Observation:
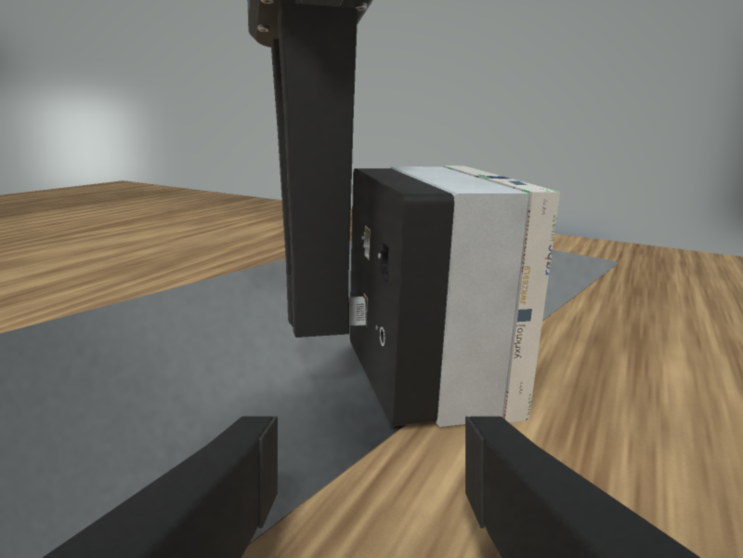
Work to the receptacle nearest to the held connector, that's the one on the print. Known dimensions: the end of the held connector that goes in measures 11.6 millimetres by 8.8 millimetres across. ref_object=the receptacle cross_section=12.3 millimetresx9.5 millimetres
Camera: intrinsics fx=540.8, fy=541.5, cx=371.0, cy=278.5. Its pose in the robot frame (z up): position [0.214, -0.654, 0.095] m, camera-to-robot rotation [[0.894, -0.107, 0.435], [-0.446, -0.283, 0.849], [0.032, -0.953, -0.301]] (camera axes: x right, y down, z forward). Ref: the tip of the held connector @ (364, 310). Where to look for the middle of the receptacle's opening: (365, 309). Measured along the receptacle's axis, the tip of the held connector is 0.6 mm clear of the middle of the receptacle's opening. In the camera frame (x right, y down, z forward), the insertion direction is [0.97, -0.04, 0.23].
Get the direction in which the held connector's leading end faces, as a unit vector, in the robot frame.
[0.95, -0.30, 0.03]
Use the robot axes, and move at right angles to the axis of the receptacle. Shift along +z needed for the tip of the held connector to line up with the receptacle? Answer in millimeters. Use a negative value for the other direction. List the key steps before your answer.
Move toward the bottom of the picture ≈ -0.4 mm, along [-0.08, -0.35, -0.93]
Move to the far side ≈ 0.9 mm, along [0.21, 0.91, -0.36]
z: -0.4 × -0.93 + 0.9 × -0.36 = 0.0 mm
Final answer: 0.0
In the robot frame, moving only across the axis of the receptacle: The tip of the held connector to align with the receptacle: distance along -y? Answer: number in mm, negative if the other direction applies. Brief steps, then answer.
Move toward the bottom of the picture ≈ -0.4 mm, along [-0.08, -0.35, -0.93]
Move to the far side ≈ 0.9 mm, along [0.21, 0.91, -0.36]
y: -0.4 × -0.35 + 0.9 × 0.91 = 1.0 mm
Final answer: -1.0
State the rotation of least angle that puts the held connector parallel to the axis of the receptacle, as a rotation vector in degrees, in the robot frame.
[0, 2, 4]
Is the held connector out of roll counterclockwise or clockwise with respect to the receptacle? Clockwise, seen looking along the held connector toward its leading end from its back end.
counterclockwise
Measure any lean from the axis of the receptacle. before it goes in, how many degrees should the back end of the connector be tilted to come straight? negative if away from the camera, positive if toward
+5°
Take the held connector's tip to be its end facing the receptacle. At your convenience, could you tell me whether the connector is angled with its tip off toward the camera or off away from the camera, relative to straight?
Toward
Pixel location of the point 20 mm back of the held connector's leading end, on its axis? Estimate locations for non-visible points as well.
(319, 313)
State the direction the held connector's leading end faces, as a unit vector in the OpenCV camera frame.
[0.99, -0.05, 0.15]
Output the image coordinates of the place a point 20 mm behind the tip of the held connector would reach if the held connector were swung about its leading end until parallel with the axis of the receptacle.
(320, 313)
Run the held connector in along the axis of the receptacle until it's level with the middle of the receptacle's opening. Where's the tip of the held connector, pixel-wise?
(365, 310)
